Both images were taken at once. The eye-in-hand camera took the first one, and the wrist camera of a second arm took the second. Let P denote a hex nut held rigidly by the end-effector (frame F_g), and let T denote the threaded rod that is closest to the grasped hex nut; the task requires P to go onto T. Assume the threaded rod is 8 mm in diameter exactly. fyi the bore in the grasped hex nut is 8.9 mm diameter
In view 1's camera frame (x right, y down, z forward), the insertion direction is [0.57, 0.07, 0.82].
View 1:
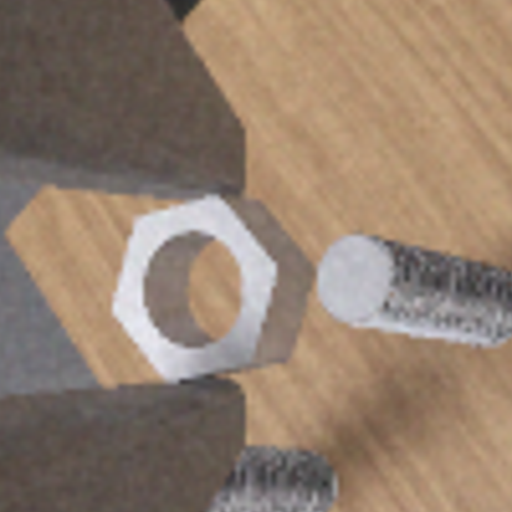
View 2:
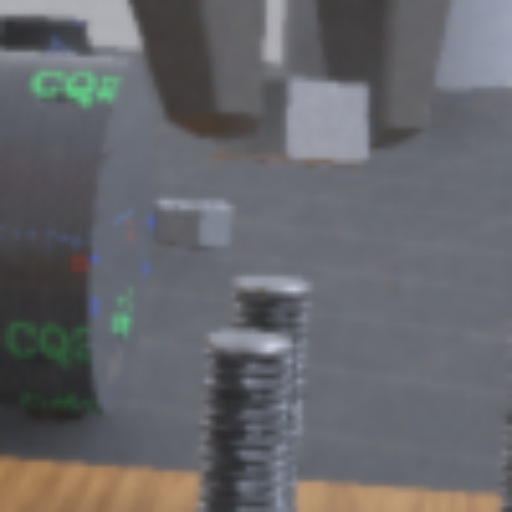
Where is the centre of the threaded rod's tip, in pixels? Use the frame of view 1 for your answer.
(353, 278)
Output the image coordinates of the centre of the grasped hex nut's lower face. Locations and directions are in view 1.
(236, 290)
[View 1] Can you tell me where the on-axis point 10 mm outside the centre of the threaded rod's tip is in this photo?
(288, 264)
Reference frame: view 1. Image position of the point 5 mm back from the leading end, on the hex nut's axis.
(204, 289)
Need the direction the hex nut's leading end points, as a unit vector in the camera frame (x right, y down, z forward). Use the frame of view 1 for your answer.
[0.48, -0.03, 0.88]
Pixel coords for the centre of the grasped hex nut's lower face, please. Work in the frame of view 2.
(289, 162)
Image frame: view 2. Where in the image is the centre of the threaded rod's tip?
(249, 338)
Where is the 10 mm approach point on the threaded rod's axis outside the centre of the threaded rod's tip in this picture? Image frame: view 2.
(256, 225)
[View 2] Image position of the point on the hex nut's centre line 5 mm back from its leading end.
(292, 104)
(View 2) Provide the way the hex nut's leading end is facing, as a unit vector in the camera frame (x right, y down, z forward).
[-0.05, 1.00, 0.07]
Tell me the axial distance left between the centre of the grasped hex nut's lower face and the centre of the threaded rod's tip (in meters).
0.016
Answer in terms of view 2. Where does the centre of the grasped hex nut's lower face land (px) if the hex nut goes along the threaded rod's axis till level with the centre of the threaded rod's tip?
(278, 337)
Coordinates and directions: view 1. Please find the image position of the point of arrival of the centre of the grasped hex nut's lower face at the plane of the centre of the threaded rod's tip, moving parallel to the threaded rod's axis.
(341, 308)
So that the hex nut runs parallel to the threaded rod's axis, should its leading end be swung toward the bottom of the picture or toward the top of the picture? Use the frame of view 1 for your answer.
Down
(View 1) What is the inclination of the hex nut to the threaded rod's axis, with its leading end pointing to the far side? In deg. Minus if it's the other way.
+7.3
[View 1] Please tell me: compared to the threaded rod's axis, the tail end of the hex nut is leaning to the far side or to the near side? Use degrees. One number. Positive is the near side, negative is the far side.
+7.3
